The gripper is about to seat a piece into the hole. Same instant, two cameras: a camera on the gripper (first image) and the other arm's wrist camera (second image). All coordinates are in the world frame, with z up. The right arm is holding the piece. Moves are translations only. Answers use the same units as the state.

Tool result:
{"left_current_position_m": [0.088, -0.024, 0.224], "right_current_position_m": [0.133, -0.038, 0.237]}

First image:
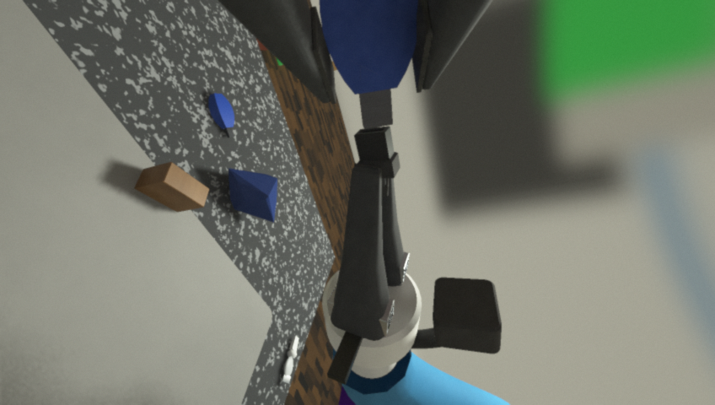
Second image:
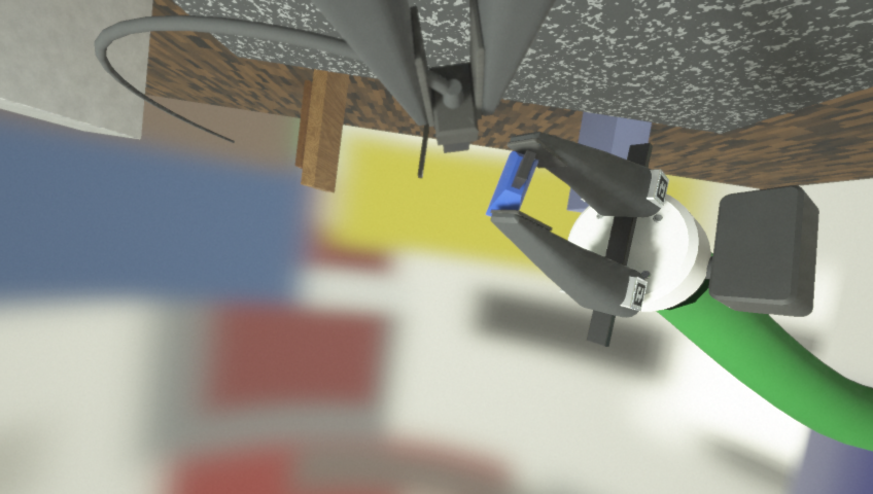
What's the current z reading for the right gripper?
0.237 m
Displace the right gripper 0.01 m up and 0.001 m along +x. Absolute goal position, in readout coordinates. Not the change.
[0.134, -0.038, 0.247]
